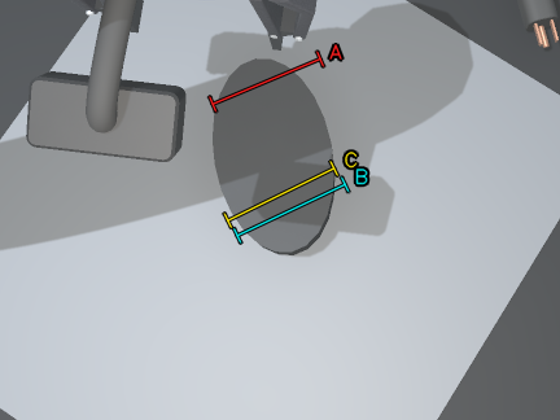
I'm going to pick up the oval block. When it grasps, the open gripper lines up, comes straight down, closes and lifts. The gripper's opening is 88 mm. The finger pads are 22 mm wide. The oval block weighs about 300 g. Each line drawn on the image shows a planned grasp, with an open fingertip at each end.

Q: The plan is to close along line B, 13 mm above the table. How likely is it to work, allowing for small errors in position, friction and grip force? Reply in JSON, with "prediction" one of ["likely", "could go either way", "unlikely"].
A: {"prediction": "likely"}
